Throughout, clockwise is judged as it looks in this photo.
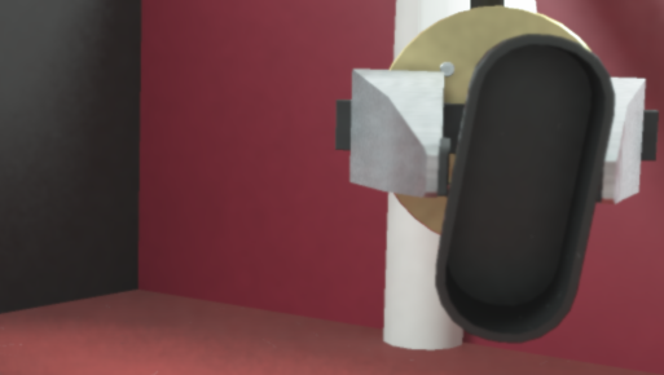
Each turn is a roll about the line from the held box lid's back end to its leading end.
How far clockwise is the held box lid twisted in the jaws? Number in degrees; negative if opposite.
+9
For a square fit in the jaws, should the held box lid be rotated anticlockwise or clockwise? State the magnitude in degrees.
anticlockwise, 9°
